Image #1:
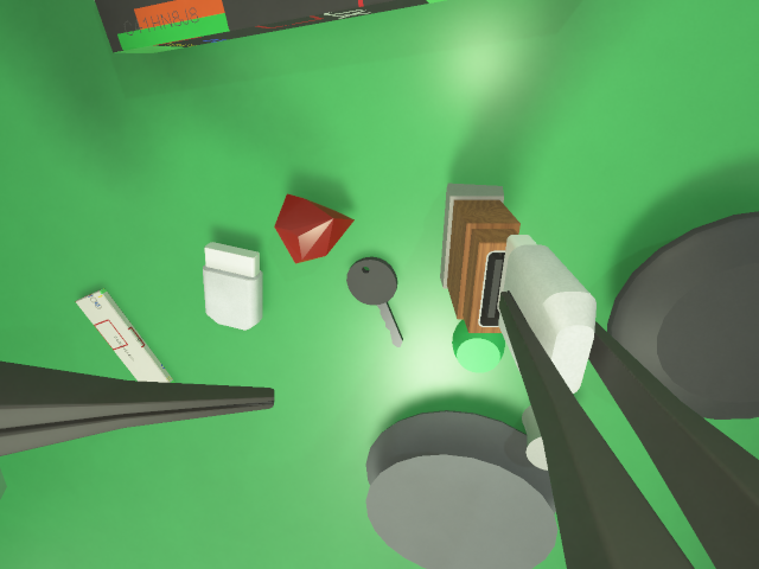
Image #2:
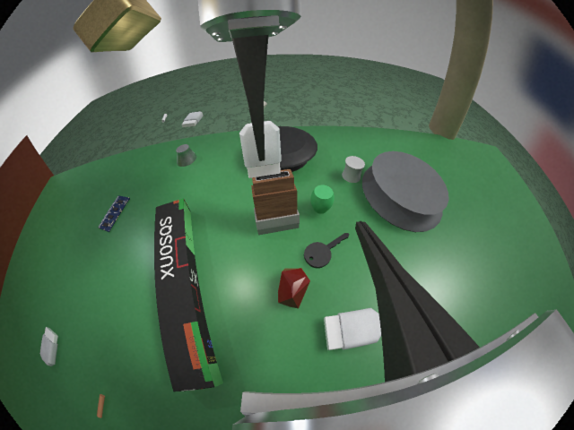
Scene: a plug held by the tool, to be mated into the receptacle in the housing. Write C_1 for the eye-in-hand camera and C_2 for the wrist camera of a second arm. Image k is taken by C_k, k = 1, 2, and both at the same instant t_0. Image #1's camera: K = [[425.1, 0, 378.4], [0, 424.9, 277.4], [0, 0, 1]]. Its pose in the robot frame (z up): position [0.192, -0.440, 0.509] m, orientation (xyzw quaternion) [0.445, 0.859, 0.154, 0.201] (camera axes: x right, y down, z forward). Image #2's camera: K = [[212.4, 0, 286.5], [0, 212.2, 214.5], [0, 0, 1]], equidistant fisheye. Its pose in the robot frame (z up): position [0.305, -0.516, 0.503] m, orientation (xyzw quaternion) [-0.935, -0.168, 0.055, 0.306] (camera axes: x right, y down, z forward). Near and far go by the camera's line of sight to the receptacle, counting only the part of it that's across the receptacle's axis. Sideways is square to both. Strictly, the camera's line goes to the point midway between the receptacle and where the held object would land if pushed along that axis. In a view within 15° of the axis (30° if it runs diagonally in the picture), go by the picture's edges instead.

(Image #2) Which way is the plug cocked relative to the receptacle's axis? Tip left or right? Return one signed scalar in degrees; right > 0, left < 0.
0

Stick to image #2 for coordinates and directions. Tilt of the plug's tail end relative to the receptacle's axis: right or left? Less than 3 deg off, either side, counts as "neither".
neither

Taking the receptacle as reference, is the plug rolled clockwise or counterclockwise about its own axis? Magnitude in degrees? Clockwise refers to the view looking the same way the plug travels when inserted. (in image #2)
0 deg

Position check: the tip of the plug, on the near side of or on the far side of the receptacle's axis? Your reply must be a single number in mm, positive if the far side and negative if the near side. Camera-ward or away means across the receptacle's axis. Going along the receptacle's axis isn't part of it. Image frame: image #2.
5

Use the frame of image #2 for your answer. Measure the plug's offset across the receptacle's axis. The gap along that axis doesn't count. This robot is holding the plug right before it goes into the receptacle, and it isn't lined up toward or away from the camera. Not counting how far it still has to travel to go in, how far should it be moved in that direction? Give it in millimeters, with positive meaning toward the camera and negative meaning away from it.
+5 mm

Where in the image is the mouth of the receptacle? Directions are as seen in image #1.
(495, 290)

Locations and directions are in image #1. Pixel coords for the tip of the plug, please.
(513, 274)

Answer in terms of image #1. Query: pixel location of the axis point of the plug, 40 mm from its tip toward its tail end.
(557, 343)

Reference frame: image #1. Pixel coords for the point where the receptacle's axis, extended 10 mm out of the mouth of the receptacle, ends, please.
(502, 305)

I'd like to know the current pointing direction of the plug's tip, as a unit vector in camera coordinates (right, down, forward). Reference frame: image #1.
[0.00, -0.45, 0.89]

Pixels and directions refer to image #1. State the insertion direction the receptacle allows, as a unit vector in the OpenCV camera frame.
[0.00, -0.45, 0.89]

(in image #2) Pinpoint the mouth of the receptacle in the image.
(272, 175)

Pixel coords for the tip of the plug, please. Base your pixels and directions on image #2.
(264, 173)

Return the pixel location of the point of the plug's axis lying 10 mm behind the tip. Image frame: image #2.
(263, 164)

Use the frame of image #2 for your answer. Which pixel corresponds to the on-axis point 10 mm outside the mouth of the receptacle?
(271, 165)

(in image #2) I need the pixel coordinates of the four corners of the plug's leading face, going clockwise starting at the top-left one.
(248, 174), (279, 169), (280, 173), (248, 178)

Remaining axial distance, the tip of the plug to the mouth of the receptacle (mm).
0 mm

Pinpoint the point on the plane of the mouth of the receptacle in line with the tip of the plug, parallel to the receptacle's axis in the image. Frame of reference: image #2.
(264, 173)

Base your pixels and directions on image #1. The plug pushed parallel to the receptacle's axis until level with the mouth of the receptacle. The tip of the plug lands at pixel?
(513, 274)
